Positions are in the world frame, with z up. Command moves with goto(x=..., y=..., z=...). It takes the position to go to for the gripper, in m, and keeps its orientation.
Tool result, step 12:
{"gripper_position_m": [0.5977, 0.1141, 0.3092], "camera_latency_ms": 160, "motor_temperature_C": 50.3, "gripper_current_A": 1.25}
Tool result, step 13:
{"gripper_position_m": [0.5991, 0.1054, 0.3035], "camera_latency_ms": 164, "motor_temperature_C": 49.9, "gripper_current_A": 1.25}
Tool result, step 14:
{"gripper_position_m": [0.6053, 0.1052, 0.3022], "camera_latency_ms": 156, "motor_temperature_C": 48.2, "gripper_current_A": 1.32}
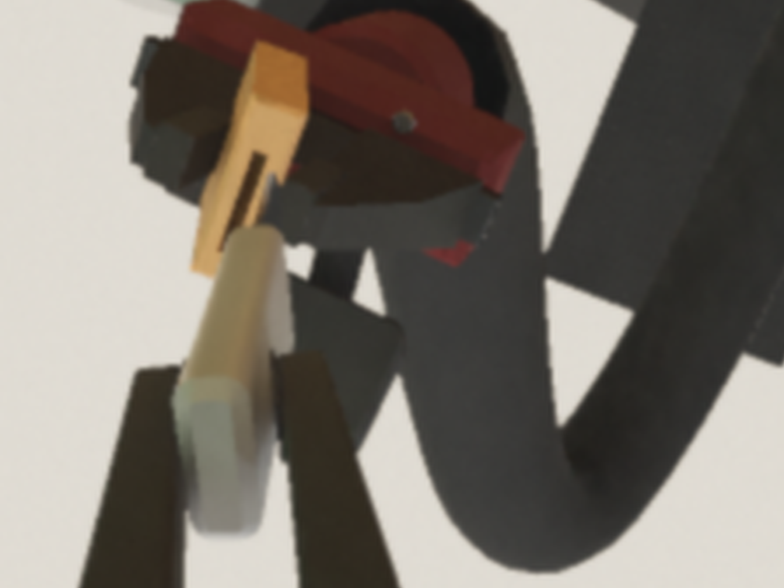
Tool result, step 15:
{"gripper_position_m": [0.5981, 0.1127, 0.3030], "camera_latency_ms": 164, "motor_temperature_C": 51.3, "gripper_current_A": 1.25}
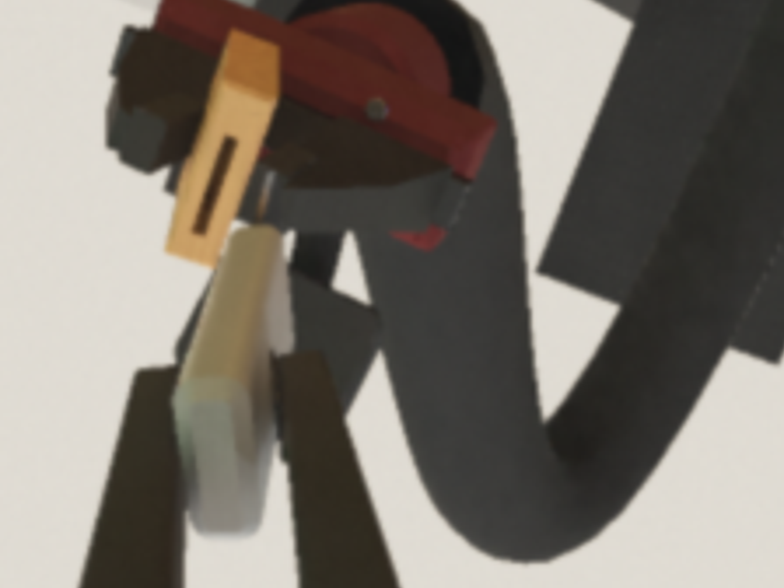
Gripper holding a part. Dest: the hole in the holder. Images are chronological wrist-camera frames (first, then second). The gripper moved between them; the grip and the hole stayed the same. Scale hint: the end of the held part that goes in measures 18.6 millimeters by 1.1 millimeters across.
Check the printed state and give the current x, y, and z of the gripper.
[0.5981, 0.1127, 0.3030]
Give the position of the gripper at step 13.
[0.5991, 0.1054, 0.3035]
